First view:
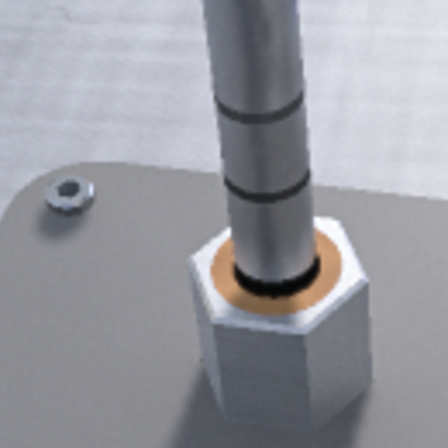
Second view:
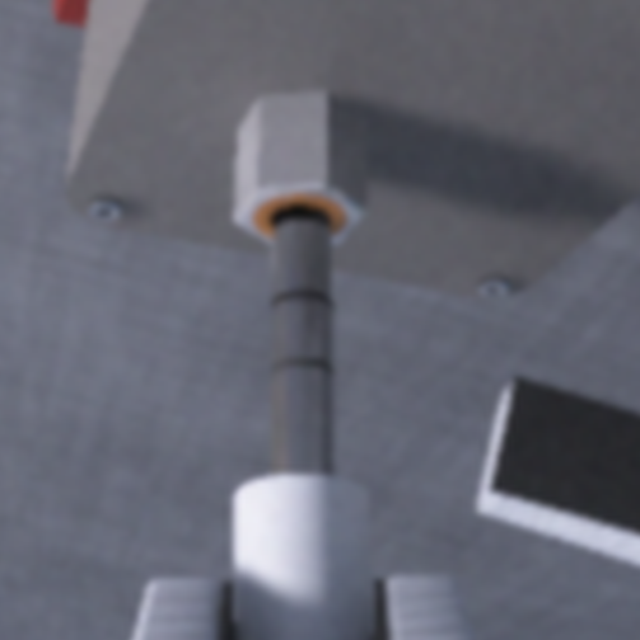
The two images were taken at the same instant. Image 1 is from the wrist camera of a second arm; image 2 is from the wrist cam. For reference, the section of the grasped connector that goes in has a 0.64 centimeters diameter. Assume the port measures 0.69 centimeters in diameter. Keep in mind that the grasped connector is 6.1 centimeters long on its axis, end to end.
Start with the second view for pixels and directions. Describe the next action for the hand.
It's lined up and straight, so guide it straight in.
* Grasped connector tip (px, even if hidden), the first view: (275, 259)
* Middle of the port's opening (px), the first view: (276, 267)
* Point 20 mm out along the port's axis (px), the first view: (256, 63)
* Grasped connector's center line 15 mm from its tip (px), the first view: (261, 110)
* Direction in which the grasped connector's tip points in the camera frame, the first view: [0.03, 0.64, 0.77]
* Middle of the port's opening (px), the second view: (300, 219)
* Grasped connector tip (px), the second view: (302, 228)
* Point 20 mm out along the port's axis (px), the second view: (298, 392)
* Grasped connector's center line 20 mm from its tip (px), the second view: (302, 402)
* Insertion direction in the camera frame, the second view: [-0.03, -0.95, 0.31]
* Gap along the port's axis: 1.1 mm
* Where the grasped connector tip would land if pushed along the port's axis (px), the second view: (302, 219)
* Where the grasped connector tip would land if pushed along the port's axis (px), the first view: (276, 269)
